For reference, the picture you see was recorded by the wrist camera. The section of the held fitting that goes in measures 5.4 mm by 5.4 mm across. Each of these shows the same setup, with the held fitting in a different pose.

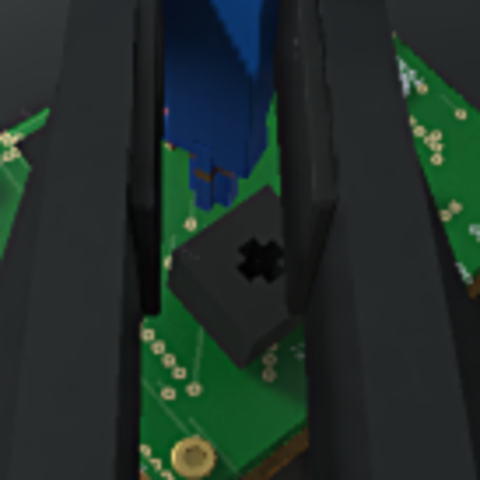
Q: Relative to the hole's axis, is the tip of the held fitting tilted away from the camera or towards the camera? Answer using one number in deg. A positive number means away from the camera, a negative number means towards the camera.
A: 0
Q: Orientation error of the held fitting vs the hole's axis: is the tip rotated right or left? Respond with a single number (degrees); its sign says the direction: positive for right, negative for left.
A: +5
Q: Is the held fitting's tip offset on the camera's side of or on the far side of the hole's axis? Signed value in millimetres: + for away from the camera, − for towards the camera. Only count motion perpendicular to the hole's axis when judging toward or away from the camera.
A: +3

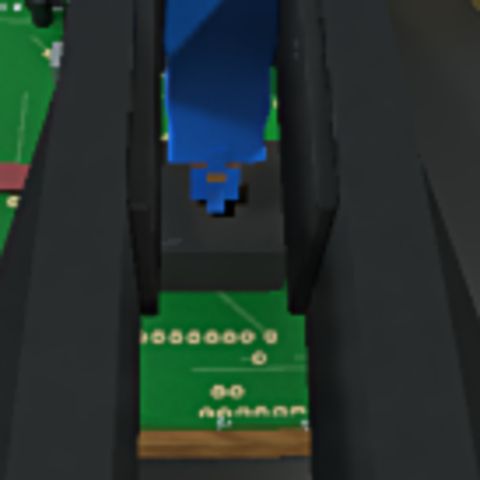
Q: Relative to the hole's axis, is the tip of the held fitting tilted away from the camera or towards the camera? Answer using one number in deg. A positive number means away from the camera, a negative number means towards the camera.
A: 0
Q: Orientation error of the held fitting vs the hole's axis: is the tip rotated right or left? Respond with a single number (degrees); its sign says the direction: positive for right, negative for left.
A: 0
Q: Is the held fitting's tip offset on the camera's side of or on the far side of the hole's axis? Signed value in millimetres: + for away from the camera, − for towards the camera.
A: -1

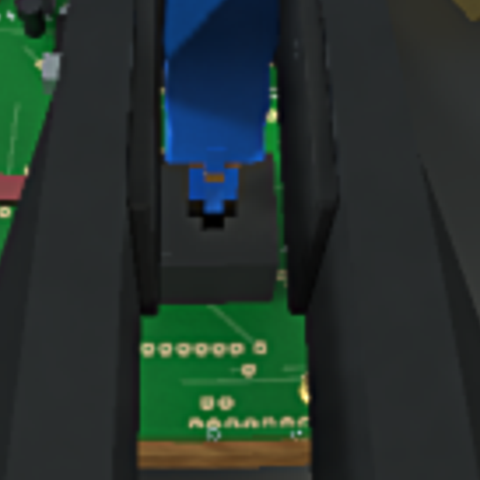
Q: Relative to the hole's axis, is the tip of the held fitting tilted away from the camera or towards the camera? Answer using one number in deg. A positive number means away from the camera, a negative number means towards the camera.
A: 0
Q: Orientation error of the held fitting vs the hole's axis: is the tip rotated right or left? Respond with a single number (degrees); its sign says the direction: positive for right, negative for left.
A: 0
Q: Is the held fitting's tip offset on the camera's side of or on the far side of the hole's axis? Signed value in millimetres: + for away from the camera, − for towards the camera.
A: 0

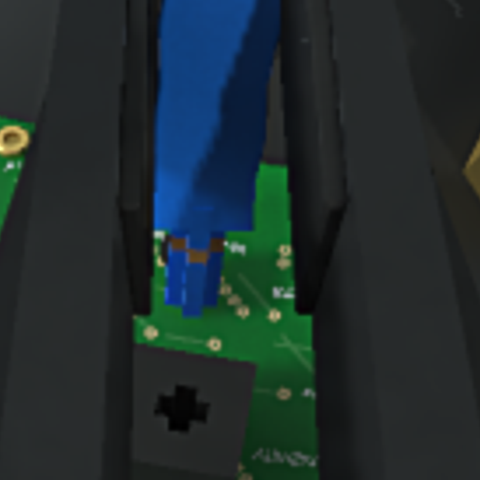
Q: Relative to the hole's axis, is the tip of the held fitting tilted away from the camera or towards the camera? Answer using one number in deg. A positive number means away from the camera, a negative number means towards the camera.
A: -18
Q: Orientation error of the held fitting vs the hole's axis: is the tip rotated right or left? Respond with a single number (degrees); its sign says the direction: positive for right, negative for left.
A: -2
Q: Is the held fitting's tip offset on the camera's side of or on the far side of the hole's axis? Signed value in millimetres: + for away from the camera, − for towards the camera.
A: +6
